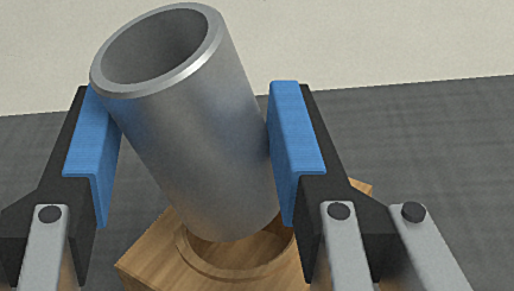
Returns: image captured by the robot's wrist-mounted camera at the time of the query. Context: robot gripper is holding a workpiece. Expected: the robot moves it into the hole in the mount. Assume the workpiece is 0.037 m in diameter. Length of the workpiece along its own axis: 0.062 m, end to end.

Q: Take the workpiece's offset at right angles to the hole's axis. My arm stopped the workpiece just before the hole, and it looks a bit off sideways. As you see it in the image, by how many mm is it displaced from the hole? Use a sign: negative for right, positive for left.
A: +0.7 mm
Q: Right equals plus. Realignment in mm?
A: 0.7 mm
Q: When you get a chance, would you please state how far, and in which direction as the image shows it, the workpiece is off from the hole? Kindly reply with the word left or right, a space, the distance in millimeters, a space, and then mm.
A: left 0.7 mm
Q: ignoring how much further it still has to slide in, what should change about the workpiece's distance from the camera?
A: make it closer
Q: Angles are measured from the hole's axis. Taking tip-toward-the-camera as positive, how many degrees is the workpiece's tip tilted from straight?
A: -2 degrees
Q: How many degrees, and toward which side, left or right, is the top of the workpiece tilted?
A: 12 degrees, left
